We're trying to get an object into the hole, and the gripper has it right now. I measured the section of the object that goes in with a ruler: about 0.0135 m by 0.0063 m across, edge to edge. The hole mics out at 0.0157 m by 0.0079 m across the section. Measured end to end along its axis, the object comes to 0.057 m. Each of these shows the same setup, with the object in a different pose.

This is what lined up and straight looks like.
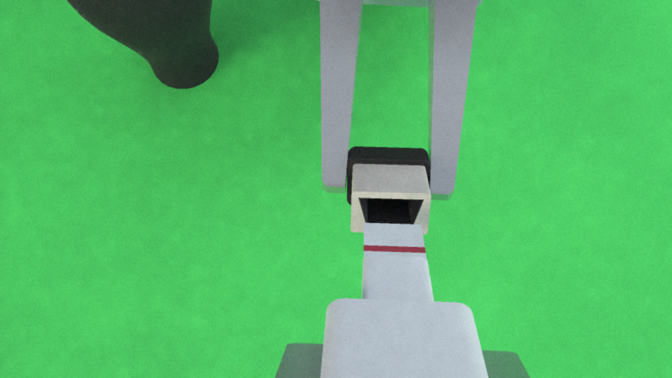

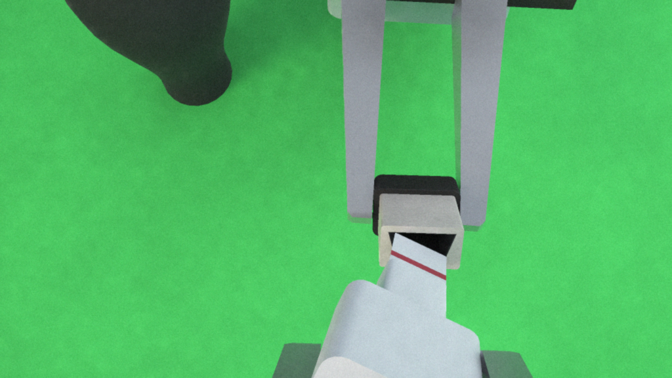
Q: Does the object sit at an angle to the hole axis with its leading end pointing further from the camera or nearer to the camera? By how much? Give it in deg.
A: further, 9°
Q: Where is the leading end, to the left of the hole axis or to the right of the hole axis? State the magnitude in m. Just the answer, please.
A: left, 0.0016 m

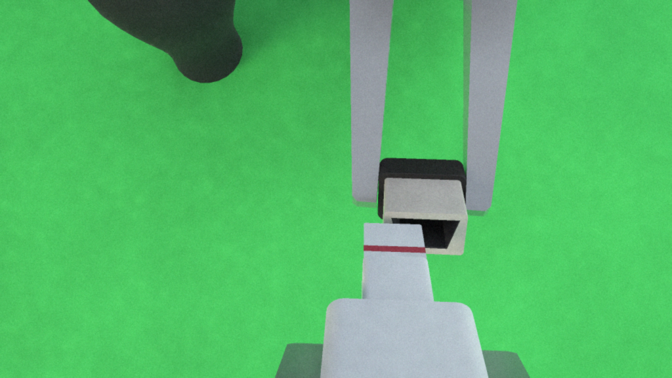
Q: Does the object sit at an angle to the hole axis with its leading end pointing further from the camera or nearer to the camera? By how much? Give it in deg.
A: further, 3°
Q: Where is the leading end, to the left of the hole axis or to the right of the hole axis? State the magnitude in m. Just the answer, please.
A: left, 0.0078 m

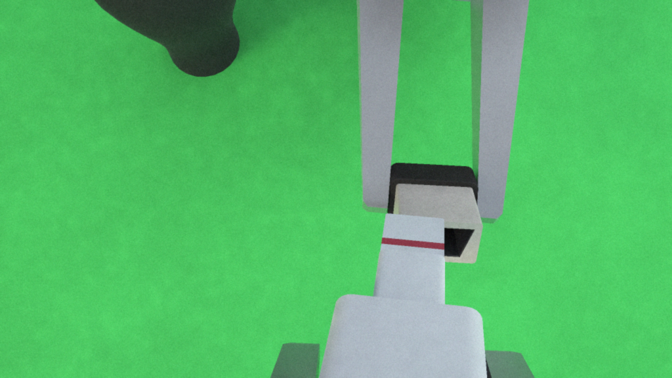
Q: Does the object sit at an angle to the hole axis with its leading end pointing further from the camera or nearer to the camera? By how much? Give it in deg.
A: further, 2°
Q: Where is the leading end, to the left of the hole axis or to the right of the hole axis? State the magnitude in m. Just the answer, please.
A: left, 0.0052 m

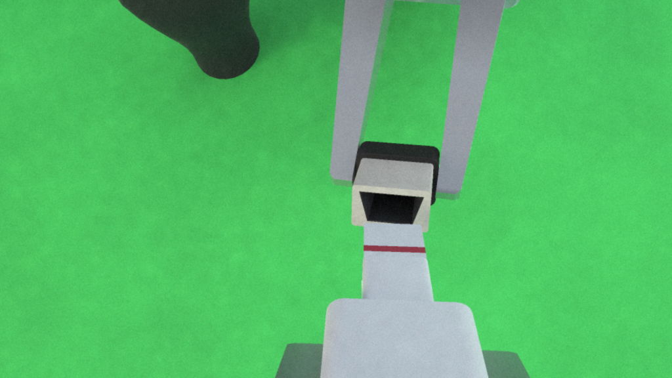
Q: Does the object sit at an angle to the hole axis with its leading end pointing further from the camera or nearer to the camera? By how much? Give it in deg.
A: further, 1°
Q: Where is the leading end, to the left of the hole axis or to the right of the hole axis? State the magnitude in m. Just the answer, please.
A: right, 0.0014 m

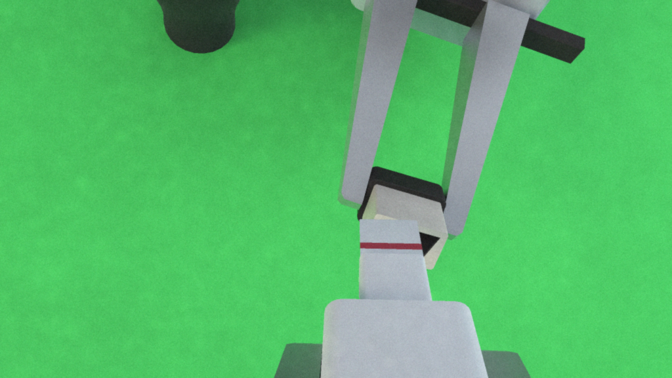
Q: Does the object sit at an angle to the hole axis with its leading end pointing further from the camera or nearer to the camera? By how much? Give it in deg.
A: nearer, 1°
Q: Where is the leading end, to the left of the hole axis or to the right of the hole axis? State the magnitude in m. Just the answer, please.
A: left, 0.0040 m

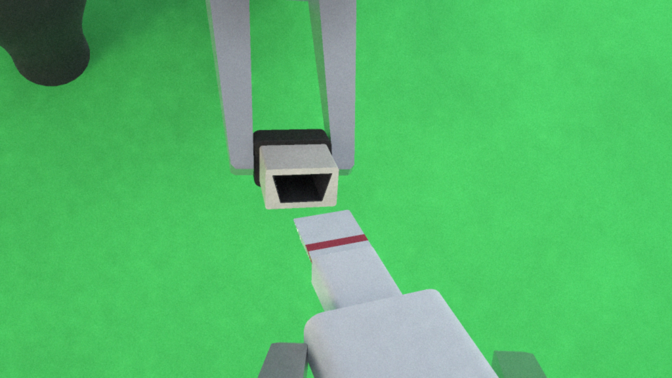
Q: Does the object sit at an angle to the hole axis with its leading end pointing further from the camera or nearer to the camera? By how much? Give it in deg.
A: nearer, 8°
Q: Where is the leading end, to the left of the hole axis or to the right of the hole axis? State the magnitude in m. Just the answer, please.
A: right, 0.0013 m

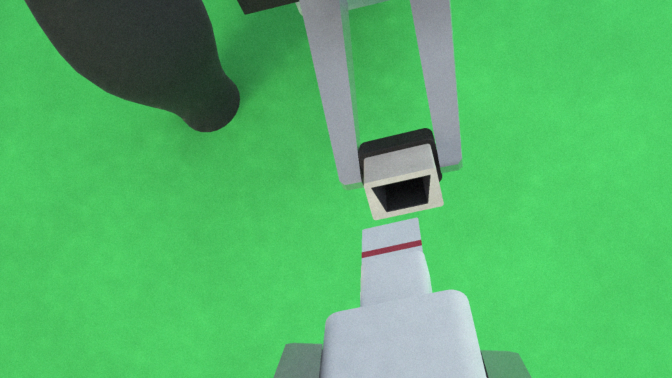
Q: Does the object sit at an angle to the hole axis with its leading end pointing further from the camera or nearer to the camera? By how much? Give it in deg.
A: 0°
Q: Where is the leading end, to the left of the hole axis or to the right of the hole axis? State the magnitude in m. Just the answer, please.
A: left, 0.0037 m
